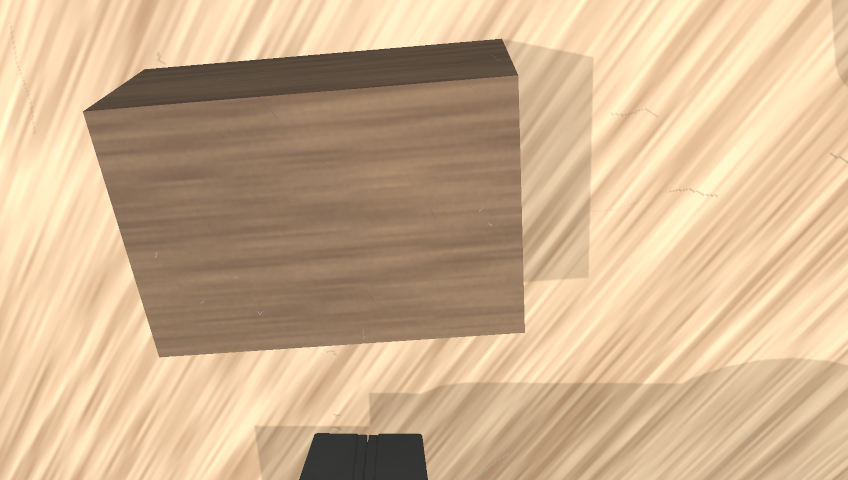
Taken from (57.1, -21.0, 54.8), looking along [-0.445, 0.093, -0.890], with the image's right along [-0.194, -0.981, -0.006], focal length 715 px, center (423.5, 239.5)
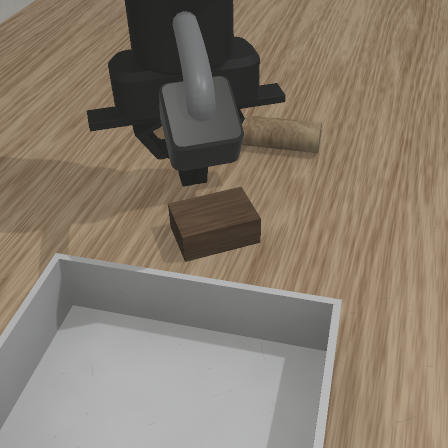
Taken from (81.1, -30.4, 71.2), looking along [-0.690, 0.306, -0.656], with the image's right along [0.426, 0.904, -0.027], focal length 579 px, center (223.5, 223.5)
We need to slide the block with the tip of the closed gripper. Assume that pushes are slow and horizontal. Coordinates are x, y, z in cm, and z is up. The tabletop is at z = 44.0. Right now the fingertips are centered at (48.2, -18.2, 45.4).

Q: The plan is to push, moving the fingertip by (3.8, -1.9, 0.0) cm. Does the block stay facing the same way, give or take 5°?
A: No.
